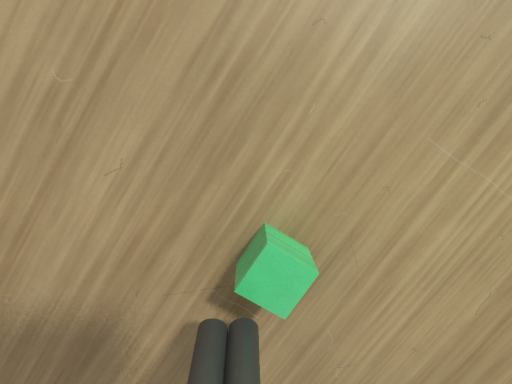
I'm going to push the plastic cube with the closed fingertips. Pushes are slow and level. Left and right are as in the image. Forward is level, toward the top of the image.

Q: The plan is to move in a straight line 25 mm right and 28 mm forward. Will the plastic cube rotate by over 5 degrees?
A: Yes

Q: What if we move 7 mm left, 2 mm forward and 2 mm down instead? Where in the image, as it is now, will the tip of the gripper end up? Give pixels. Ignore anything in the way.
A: [213, 329]
